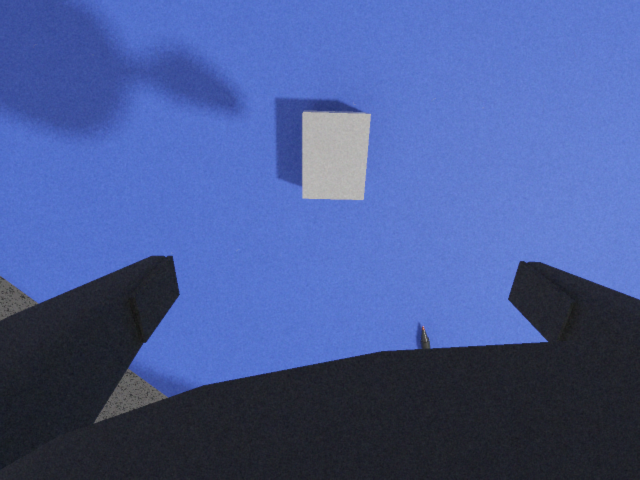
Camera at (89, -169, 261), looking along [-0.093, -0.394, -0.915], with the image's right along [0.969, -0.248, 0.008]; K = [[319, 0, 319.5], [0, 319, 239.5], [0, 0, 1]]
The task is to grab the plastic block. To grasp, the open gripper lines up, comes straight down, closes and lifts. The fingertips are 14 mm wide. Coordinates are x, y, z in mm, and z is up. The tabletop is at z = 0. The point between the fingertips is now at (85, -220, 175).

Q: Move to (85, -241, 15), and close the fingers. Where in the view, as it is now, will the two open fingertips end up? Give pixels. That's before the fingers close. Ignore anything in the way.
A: (268, 195) and (399, 198)

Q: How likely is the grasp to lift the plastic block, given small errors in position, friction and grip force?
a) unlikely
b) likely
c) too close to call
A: b

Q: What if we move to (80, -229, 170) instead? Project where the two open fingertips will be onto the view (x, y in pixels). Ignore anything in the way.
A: (178, 290) and (487, 295)

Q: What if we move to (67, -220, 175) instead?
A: (122, 288) and (454, 292)

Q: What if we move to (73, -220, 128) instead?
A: (194, 227) and (426, 231)
